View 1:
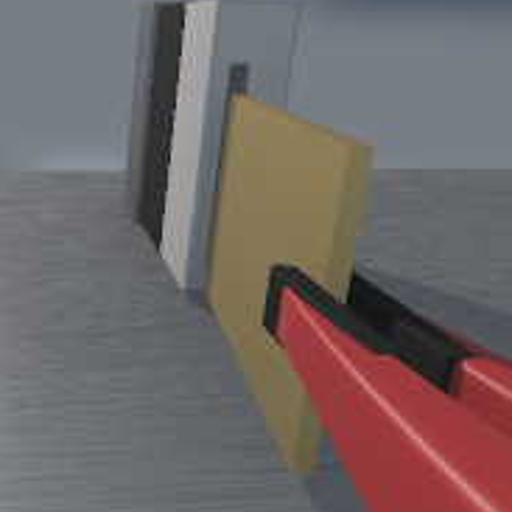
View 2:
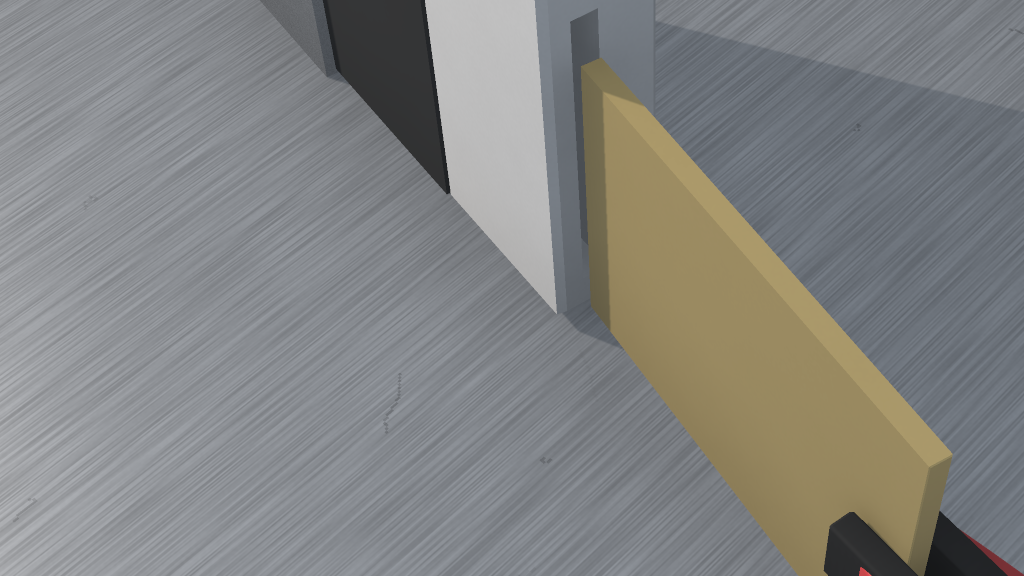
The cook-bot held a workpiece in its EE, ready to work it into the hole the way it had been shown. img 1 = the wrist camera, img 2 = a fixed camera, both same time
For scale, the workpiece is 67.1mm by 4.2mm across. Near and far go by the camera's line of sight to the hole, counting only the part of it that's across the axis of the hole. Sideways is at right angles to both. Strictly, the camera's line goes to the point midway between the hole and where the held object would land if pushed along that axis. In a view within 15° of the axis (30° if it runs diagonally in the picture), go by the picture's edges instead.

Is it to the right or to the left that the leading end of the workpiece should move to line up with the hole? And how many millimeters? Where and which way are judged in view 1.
right, 0.5 mm

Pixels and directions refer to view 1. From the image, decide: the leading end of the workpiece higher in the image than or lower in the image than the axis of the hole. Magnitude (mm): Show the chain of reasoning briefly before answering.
Leading end at x=223, y=196, hole at x=226, y=170
Gap along the axis ≈ 1.9 mm
Pushed straight in, it lands at x=221, y=195
Its miss has a component of 24.9 px toward the bottom of the picture
Scale that way ≈ 2.99 px/mm
Offset = 24.9 / 2.99 = 8.3 mm
So: lower, 8.3 mm

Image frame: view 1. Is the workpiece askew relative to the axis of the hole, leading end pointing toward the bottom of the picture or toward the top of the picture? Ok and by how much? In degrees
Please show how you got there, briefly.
Leading end at x=223, y=196
50 mm back along its center line: x=263, y=243
If it were straight, that would be at x=277, y=243
The difference has a component of 0.7 px toward the bottom of the picture
At about 3.74 px/mm, that's 0.7 / 3.74 = 0.2 mm
Its tail end leans asin(0.2 / 50) = 0° that way
So: 0°

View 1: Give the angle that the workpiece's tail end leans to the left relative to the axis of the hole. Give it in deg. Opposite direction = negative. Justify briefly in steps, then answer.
Leading end at x=223, y=196
50 mm back along its center line: x=263, y=243
If it were straight, that would be at x=277, y=243
The difference has a component of 14.3 px to the left
At about 4.03 px/mm, that's 14.3 / 4.03 = 3.5 mm
Its tail end leans asin(3.5 / 50) = 4° that way, so its leading end points to the right
So: 4

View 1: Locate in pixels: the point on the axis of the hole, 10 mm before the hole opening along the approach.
x=235, y=177

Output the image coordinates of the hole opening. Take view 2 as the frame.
x=589, y=153

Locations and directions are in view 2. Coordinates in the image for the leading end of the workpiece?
x=595, y=190

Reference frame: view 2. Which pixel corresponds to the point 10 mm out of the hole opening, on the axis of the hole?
x=620, y=185

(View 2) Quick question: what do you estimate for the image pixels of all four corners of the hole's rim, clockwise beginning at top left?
x=570, y=21, x=597, y=8, x=606, y=265, x=583, y=278

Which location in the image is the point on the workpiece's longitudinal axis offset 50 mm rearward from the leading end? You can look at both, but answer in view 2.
x=741, y=369

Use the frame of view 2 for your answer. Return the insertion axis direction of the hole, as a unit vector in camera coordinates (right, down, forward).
[-0.54, -0.62, 0.56]

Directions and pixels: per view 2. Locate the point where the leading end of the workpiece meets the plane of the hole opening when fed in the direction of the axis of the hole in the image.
x=589, y=184

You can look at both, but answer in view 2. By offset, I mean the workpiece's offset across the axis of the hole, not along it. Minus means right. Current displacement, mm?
4.2 mm

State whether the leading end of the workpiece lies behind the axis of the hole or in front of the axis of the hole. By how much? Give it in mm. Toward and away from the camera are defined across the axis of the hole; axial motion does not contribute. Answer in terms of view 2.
behind, 7.2 mm

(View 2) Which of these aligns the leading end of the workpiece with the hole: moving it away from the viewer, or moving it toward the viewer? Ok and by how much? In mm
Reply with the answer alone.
toward, 7.2 mm
